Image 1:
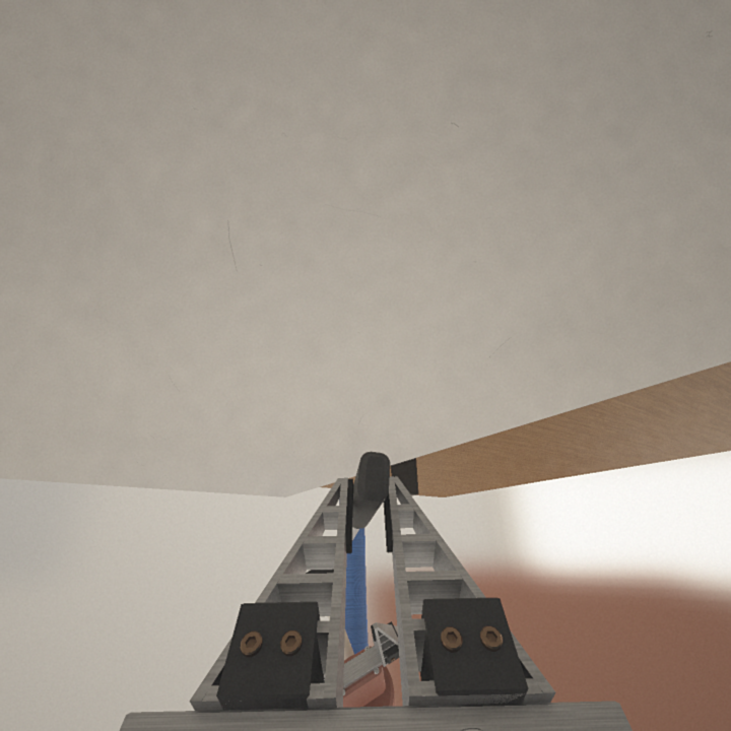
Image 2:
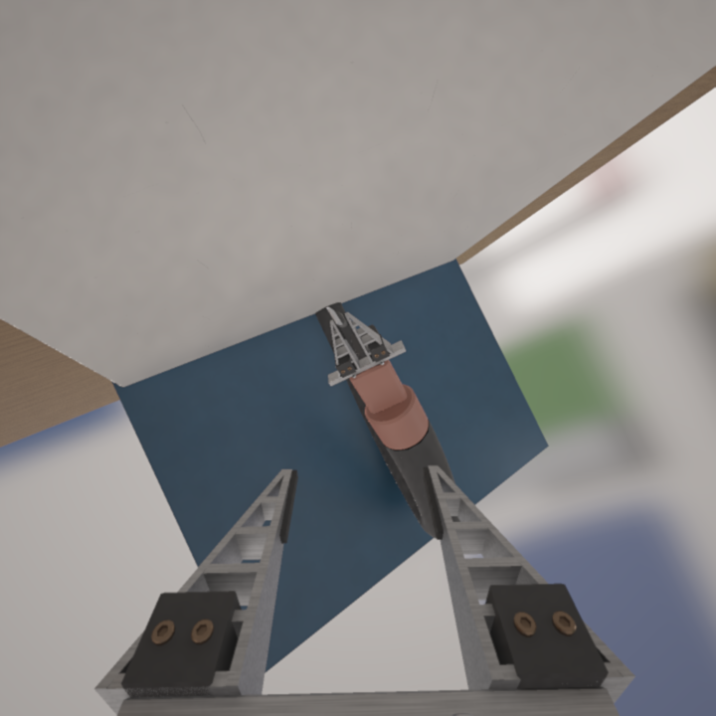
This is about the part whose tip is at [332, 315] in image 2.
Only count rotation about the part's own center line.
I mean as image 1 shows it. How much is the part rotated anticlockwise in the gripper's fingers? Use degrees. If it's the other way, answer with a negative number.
-7
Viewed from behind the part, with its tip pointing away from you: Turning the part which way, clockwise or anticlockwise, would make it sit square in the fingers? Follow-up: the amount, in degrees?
7 degrees anticlockwise
